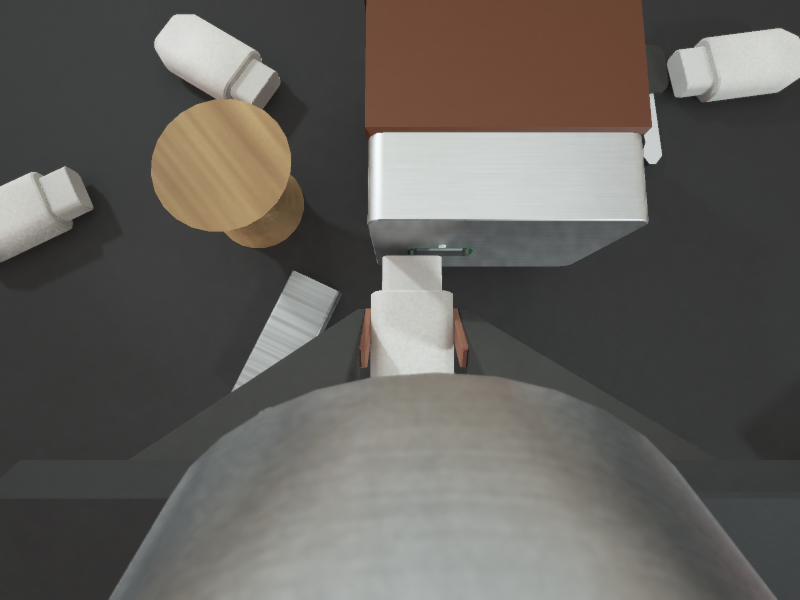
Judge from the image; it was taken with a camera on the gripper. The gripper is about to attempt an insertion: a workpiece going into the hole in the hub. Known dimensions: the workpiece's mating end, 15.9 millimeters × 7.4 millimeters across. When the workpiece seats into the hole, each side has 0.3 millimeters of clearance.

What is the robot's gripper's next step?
Shift the workpiece 7.7 mm right and 2.1 mm farther from the camera. Then guide it straight in.
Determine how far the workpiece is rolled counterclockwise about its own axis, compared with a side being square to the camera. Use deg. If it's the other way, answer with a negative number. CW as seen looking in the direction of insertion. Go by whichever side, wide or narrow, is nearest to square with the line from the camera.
-2
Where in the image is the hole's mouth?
[439, 252]
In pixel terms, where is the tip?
[411, 258]
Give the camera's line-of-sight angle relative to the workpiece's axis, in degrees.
77 degrees
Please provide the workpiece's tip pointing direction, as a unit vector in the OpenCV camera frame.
[0.00, -0.99, 0.13]
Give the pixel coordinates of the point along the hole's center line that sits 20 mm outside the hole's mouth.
[440, 324]
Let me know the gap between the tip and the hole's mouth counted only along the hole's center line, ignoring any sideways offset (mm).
2.1 mm
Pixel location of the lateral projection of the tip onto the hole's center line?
[439, 259]
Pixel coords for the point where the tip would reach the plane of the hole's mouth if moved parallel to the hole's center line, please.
[411, 250]
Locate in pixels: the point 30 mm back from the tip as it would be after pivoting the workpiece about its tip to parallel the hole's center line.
[412, 369]
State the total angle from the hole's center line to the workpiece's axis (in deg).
0 degrees
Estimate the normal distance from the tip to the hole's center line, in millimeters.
8.0 mm
